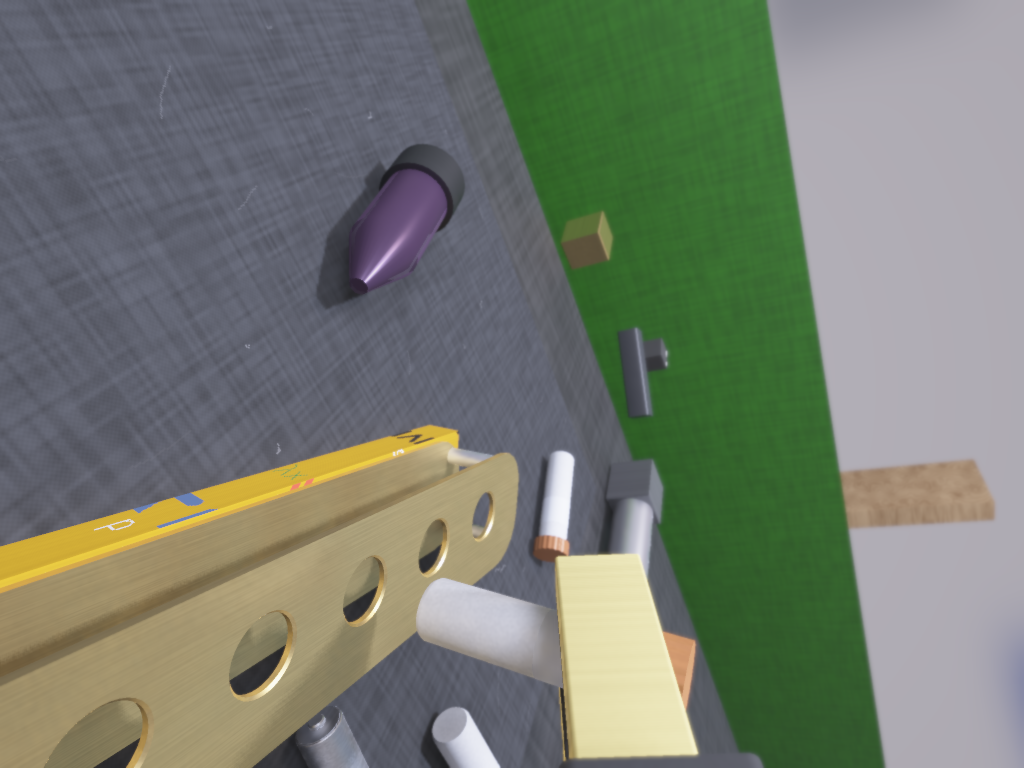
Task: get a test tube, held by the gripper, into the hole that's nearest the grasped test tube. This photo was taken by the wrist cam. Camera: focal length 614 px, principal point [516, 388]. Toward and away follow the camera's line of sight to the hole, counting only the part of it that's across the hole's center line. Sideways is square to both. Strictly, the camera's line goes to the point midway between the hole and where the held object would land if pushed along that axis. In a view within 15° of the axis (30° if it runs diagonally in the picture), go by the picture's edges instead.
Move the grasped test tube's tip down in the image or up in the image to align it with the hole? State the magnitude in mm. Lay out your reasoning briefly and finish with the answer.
Leading end at [431, 607], hole at [366, 590]
Gap along the axis ≈ 14.7 mm
Pushed straight in, it lands at [366, 587]
Its miss has a component of 3.2 px up in the image
Scale that way ≈ 5.46 px/mm
Offset = 3.2 / 5.46 = 0.6 mm
So: Down, 0.6 mm
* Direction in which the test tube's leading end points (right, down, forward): [-0.91, -0.13, 0.39]
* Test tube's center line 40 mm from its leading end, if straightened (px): [643, 674]
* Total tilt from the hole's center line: 0 degrees
